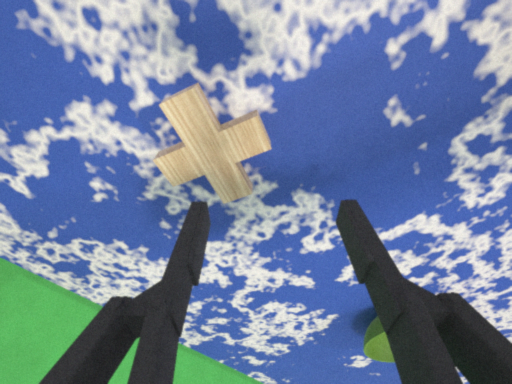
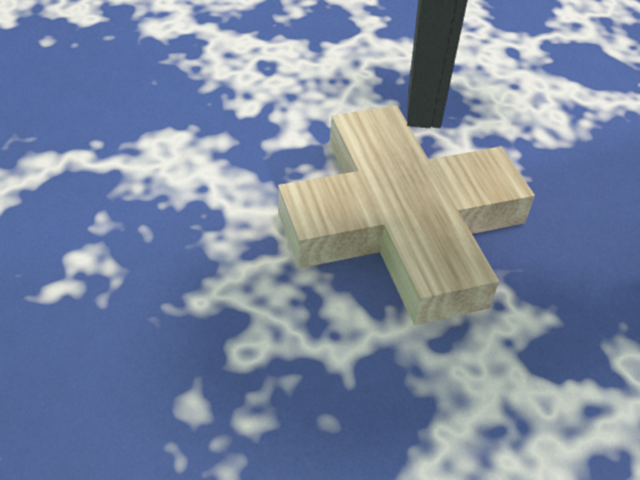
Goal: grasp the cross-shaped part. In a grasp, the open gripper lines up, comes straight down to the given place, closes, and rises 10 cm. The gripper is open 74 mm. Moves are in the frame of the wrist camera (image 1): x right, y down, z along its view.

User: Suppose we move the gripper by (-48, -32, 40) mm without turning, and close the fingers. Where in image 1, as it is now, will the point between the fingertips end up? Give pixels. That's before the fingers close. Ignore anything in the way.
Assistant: (205, 164)

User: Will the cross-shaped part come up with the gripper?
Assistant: Yes

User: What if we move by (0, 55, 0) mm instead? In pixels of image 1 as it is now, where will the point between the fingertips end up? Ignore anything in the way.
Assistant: (273, 308)

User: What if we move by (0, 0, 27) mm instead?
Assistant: (270, 208)
